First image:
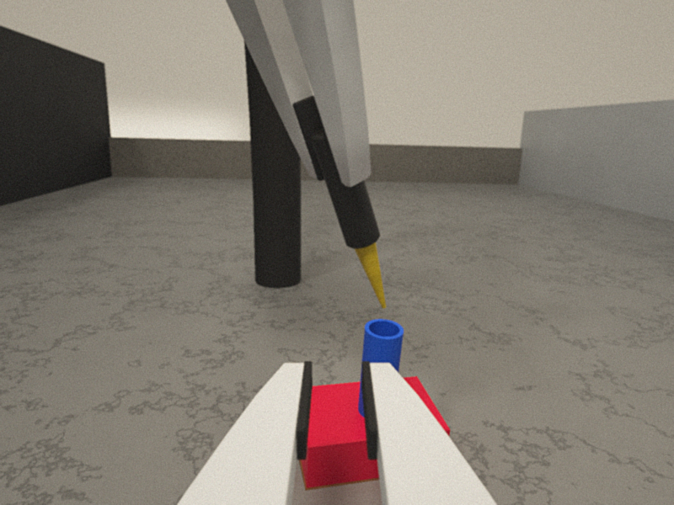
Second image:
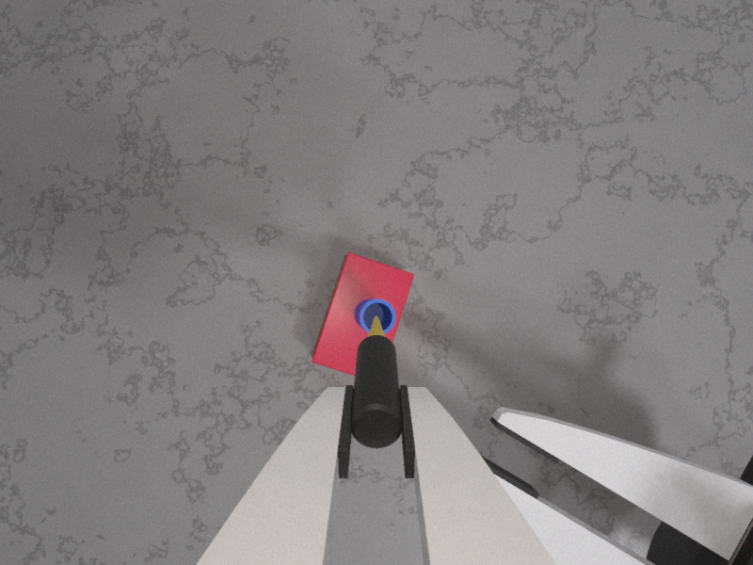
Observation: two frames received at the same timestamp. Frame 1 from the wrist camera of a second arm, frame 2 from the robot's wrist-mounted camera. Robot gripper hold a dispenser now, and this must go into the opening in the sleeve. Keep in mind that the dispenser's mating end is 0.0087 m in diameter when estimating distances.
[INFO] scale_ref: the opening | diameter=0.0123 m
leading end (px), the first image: (384, 307)
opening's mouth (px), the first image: (384, 328)
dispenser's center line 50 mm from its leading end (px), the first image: (348, 191)
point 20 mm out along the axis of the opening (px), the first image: (388, 283)
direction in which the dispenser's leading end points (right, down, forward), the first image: [0.29, 0.86, 0.42]
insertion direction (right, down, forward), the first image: [-0.05, 0.93, 0.36]
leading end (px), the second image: (376, 317)
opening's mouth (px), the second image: (377, 317)
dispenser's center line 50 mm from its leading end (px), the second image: (376, 382)
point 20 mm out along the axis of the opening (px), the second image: (383, 319)
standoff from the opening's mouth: 8.9 mm
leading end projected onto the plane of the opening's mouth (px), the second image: (374, 317)
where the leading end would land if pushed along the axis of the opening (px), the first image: (382, 326)

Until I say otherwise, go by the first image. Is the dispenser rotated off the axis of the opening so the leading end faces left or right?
right

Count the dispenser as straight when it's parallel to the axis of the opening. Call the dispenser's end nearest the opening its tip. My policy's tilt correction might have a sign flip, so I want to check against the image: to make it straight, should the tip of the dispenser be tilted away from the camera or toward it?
The tip should be tilted toward the camera.

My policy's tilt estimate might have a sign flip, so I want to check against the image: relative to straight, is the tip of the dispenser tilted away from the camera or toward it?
The tip is tilted away from the camera.

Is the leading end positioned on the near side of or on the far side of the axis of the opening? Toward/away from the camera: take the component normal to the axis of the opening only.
far side

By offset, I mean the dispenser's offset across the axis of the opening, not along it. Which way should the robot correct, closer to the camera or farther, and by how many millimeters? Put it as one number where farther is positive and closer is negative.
-1.2 mm

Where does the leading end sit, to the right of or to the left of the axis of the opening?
left

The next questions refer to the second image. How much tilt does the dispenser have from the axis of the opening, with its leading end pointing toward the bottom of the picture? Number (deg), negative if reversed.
-20

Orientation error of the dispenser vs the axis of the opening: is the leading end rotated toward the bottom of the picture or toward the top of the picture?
up
